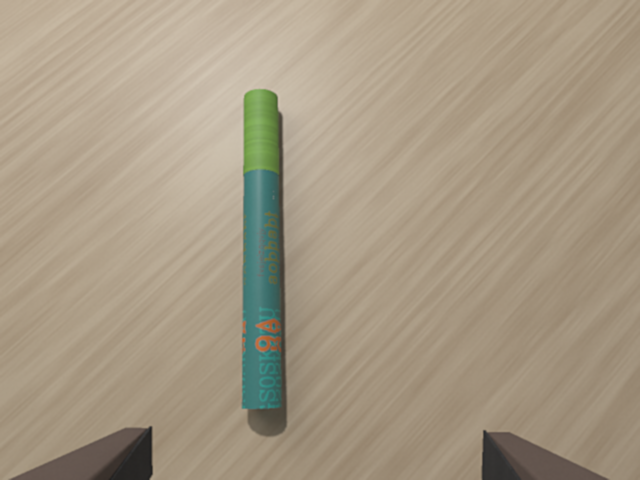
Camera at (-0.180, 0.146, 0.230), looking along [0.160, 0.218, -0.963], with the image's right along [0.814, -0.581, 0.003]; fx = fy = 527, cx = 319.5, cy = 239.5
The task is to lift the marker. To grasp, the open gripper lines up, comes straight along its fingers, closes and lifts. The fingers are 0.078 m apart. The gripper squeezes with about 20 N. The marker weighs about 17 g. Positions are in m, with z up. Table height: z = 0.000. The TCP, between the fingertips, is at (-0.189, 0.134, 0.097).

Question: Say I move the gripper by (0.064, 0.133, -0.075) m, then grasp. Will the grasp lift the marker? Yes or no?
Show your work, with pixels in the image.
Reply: Open fingertips: (175, 84) and (349, 86)
Their height above the table: 0.022 m
Way in: clear.
Between the pads: nothing. They close 0.004 m short of it.
Answer: No
